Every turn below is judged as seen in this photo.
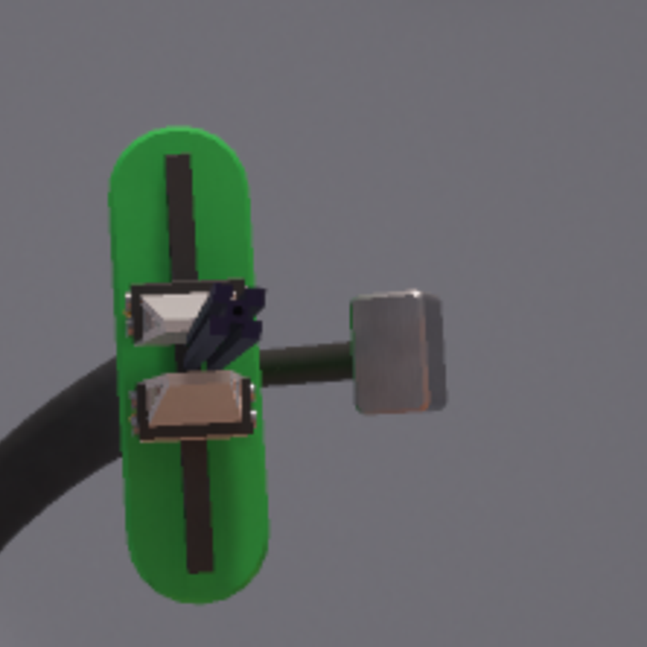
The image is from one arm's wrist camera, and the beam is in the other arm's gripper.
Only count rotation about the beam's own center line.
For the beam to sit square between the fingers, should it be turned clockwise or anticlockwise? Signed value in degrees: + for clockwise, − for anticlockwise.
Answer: -9
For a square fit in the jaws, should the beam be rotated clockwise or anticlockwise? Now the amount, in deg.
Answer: 9° anticlockwise
